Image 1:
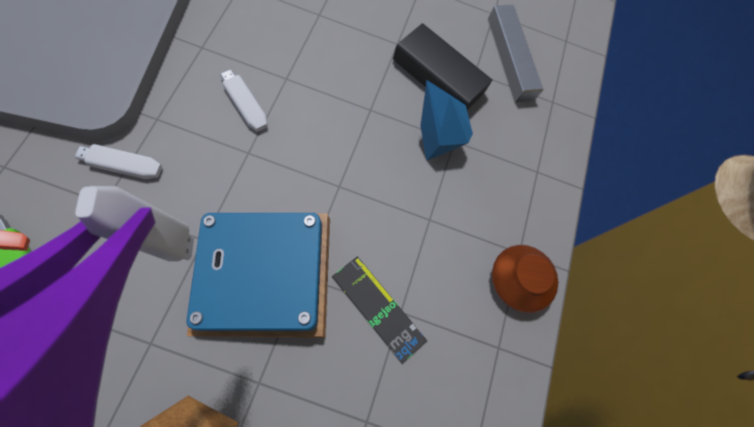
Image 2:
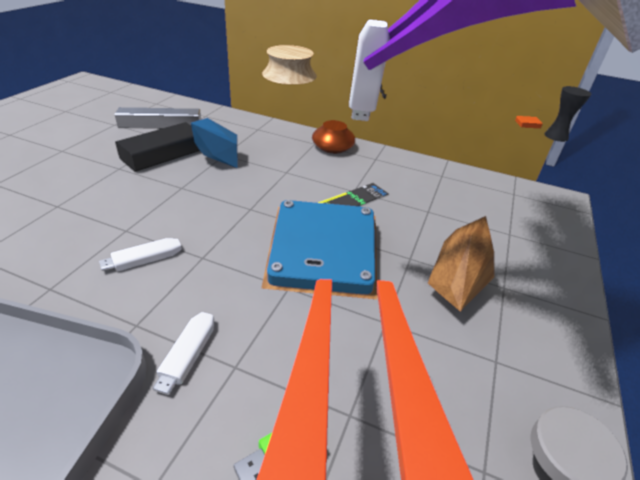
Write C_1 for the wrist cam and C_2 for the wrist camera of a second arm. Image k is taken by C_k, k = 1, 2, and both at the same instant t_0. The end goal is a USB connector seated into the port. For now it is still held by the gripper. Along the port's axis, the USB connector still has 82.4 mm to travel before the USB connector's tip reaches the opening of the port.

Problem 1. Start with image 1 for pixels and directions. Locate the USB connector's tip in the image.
[189, 248]
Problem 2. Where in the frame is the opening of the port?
[217, 259]
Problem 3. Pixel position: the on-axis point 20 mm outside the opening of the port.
[203, 249]
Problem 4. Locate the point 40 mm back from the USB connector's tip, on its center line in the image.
[102, 208]
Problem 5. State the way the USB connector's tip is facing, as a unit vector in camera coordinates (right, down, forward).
[0.12, 0.31, 0.94]
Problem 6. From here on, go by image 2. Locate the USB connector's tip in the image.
[360, 118]
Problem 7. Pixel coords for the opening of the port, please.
[314, 262]
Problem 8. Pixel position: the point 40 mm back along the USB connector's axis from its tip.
[374, 36]
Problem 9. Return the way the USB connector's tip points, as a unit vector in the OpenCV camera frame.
[-0.07, 0.59, 0.81]
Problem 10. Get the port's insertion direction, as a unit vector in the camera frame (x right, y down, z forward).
[-0.06, 0.68, 0.73]
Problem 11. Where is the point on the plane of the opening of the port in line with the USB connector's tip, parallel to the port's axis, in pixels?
[343, 238]
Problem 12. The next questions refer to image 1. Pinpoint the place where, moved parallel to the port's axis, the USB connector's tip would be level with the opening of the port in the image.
[255, 290]
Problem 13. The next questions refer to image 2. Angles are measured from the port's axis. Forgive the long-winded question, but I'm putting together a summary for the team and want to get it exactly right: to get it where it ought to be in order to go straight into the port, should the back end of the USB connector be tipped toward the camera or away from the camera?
Away
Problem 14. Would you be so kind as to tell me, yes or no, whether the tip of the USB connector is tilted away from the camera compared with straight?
Yes
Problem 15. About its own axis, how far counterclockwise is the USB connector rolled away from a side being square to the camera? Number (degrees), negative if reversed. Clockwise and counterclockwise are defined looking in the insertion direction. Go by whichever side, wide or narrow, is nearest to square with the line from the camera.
5
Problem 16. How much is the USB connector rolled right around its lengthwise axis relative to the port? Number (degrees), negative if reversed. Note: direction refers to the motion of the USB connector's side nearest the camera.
0
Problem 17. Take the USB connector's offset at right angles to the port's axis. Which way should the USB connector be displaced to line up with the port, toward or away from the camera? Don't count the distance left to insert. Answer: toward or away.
toward
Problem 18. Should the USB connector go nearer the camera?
Yes
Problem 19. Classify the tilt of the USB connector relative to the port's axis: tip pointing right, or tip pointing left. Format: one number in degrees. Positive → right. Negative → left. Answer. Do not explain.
-1
